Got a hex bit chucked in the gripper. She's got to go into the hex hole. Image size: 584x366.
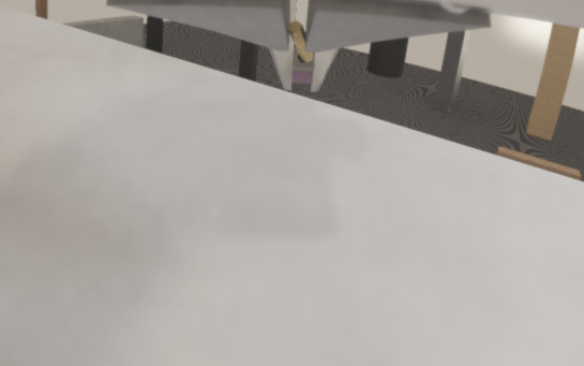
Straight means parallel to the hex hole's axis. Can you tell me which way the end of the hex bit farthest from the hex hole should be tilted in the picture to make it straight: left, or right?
Right

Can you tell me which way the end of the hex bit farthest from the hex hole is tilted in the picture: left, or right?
Left

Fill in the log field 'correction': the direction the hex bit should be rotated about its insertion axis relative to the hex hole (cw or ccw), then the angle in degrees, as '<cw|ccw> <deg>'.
cw 23

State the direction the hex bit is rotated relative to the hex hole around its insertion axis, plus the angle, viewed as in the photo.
counterclockwise, 23°

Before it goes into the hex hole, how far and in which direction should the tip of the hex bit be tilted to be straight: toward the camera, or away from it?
5° toward the camera

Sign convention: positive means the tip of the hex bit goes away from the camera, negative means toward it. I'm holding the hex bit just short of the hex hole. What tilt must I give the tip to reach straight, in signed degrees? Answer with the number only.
-5

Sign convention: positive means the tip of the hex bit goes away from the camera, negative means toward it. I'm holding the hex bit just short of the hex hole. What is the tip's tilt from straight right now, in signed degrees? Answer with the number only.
5

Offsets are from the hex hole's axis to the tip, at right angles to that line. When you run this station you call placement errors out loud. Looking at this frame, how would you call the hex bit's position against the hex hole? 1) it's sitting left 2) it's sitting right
2
